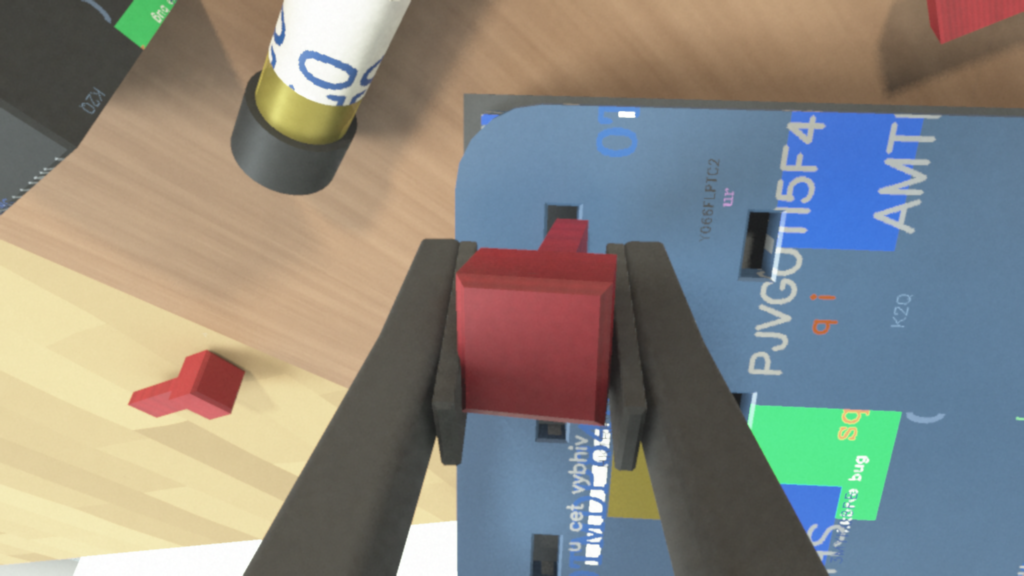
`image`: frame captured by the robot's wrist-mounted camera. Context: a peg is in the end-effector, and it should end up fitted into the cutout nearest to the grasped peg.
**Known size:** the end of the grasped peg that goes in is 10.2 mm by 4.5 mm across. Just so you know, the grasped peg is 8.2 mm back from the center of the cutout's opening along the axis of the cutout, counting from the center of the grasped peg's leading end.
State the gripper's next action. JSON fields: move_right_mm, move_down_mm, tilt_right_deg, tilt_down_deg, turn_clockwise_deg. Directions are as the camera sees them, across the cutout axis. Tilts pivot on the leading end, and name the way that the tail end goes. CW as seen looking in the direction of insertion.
{"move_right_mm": -1.2, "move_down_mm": -0.1, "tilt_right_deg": 8, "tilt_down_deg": 1, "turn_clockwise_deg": 1}

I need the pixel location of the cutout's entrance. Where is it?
[562, 239]

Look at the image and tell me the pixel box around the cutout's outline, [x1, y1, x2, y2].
[545, 205, 579, 272]

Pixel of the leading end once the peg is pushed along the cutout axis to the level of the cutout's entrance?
[569, 239]

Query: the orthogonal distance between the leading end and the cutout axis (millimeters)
1.2 mm
